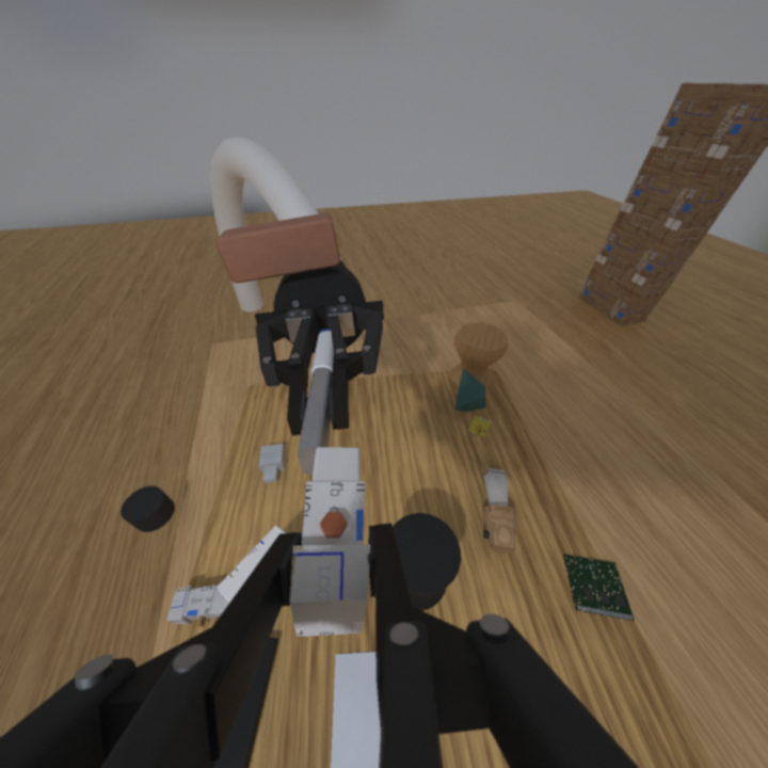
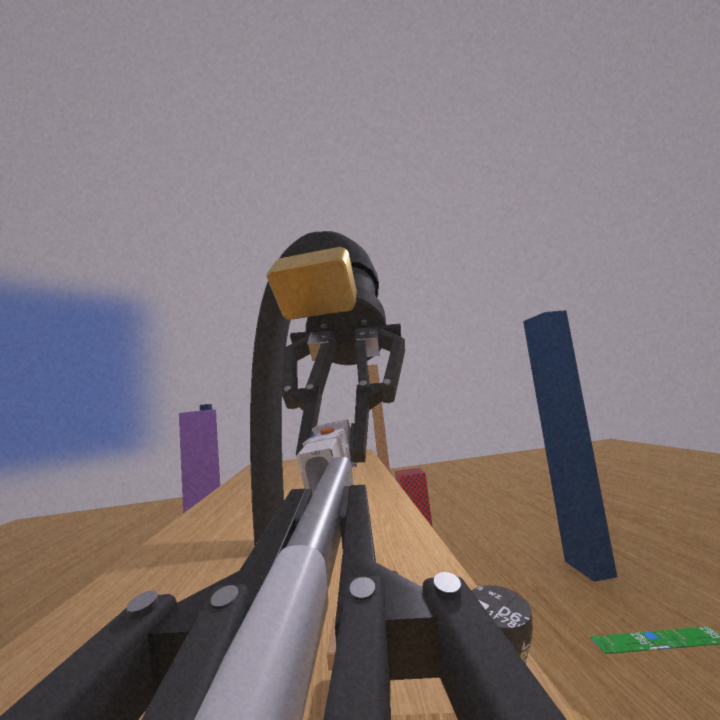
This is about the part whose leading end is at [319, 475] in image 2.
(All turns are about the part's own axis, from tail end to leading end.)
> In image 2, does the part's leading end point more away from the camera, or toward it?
toward
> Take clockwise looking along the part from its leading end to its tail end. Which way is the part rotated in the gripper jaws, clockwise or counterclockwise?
counterclockwise
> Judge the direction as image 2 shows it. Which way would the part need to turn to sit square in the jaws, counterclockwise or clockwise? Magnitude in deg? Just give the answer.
clockwise, 8°
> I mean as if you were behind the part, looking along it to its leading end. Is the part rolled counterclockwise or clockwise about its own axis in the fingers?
clockwise
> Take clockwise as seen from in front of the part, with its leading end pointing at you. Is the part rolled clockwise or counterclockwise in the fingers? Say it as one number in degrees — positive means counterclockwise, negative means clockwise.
8
